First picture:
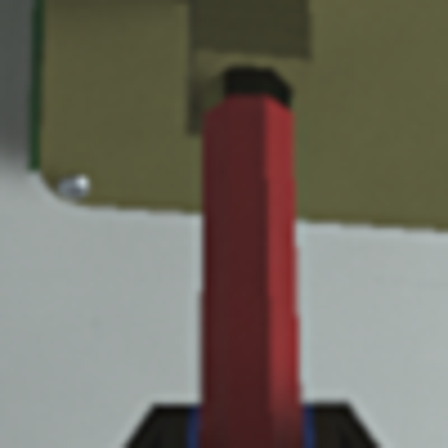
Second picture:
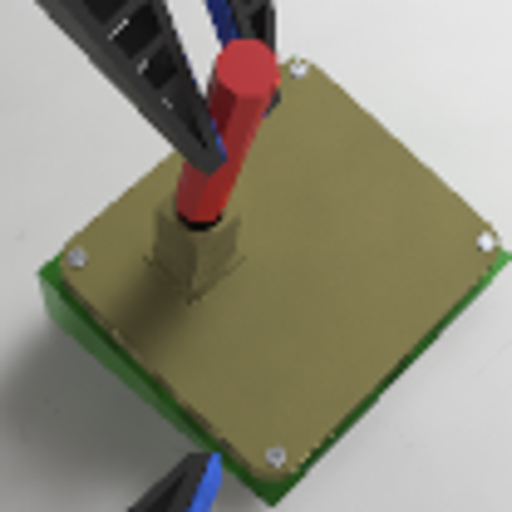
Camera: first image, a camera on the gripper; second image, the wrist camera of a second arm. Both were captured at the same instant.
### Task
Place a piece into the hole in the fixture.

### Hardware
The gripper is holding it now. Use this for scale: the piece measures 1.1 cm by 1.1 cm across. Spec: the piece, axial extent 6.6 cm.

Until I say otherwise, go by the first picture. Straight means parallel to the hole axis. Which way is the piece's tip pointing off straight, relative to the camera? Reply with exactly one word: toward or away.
toward
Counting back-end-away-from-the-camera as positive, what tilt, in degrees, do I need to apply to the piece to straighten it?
-5.6 degrees
